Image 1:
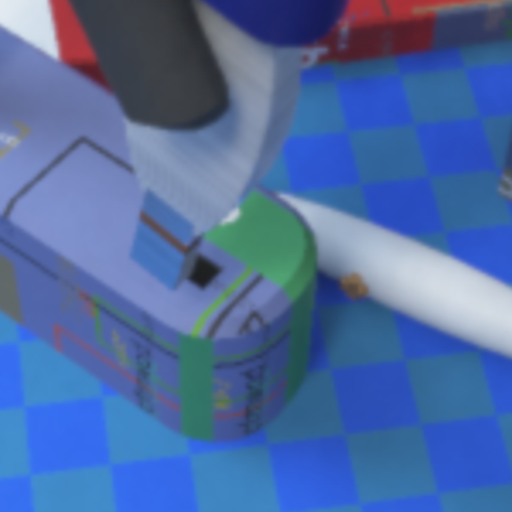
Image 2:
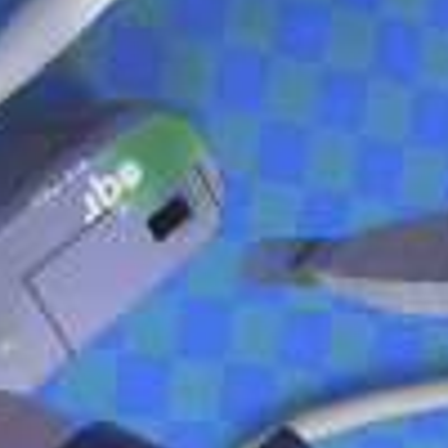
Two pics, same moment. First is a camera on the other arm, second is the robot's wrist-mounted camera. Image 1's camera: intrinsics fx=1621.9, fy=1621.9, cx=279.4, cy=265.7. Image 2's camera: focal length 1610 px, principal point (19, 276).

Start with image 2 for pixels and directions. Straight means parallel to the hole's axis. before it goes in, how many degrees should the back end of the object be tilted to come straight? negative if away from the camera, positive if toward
+11°
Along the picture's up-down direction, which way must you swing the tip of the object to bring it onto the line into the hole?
Upward
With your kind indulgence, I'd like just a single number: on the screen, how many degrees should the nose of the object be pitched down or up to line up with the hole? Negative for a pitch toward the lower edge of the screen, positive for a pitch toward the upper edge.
+7°
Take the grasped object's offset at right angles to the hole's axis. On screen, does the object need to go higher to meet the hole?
Yes
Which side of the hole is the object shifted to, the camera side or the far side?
The far side, 7 mm.
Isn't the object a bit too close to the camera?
No
